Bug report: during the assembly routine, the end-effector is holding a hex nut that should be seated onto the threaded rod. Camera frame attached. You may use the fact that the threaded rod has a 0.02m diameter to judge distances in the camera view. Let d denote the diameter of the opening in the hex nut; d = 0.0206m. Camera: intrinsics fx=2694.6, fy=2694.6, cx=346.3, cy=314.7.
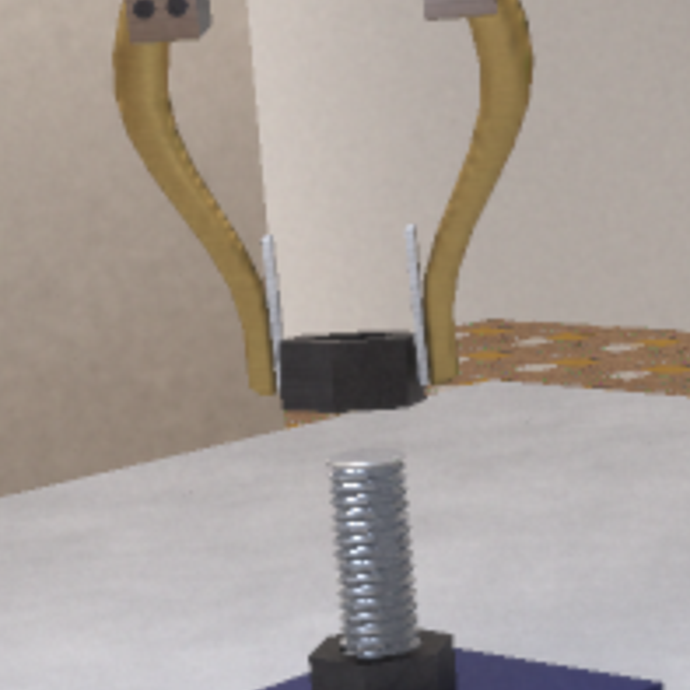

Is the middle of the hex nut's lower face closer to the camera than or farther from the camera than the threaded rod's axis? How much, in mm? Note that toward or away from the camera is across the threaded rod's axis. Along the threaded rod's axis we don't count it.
Can't tell exactly from this view: probably between 5 mm farther and 24 mm farther. A closer look or another angle would help.

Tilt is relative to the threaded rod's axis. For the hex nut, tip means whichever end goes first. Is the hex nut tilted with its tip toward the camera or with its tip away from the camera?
It's tilted 4.1° with its tip toward the camera.

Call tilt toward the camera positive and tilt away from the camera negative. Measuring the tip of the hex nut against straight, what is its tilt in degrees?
+4.1°

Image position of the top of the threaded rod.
(365, 455)

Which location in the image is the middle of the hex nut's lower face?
(354, 405)

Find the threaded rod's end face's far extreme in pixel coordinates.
(364, 448)

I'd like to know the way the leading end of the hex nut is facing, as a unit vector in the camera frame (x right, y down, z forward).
[0.05, 1.00, 0.06]

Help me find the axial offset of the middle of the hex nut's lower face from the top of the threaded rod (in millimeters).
10 mm

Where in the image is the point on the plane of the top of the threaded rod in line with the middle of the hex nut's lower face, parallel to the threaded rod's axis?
(358, 447)
